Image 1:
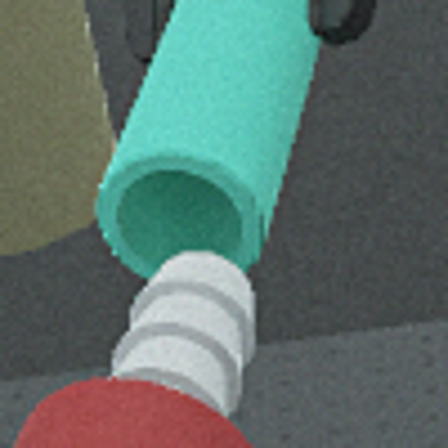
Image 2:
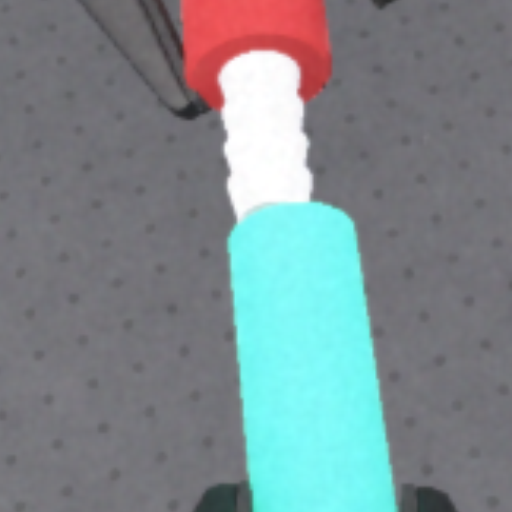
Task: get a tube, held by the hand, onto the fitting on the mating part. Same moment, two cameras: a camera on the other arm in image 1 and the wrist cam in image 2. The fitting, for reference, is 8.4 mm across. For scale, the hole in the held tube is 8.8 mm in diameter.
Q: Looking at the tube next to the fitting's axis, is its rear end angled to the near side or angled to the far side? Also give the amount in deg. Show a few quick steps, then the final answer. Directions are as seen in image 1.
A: Leading end at [179, 223]
20 mm back along its center line: [232, 69]
If it were straight, that would be at [235, 69]
The difference has a component of 1.5 px to the far side
At about 10.87 px/mm, that's 1.5 / 10.87 = 0.1 mm
Its rear end leans asin(0.1 / 20) = 0° that way
Answer: 0°

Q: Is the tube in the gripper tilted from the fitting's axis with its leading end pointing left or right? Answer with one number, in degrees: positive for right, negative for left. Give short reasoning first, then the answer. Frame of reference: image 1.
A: Leading end at [179, 223]
20 mm back along its center line: [232, 69]
If it were straight, that would be at [235, 69]
The difference has a component of 2.9 px left
At about 13.14 px/mm, that's 2.9 / 13.14 = 0.2 mm
Its rear end leans asin(0.2 / 20) = 1° that way, so its leading end points right
Answer: +1

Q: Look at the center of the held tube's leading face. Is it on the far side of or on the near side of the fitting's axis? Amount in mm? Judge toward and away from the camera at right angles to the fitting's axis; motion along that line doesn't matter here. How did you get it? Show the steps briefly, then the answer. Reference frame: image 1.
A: Image 1: leading end at [179, 223], fitting at [204, 292]
Image 2: leading end at [291, 234], fitting at [273, 218]
Let g be the gap along the axis, d the offset away from image 1's camera, and s the offset to the right in image 1
s ≈ -3.1 mm
In image 1 it looks 3.8 mm out along the axis: 0.64 g - 0.77 d - 0.01 s = 3.8
In image 2 it looks 1.7 mm out along the axis: 0.85 g + 0.43 d + 0.31 s = 1.7
Solving: g = 3.9 mm, d = -1.6 mm
Answer: Near side, 1.6 mm

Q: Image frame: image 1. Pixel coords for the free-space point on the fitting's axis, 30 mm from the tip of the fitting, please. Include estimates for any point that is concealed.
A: [282, 58]

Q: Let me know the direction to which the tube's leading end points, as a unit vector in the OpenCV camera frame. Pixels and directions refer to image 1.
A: [-0.25, 0.44, -0.86]

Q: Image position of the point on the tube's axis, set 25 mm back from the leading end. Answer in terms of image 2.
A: [322, 493]

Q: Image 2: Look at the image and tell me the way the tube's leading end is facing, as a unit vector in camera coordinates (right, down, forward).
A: [-0.11, -0.78, 0.62]

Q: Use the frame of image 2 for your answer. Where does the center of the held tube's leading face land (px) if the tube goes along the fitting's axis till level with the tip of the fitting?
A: [288, 199]

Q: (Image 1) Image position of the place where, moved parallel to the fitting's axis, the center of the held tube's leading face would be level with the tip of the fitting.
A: [166, 258]

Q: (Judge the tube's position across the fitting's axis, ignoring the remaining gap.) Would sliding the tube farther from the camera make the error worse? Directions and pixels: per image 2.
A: No

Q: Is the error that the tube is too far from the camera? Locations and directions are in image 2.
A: No
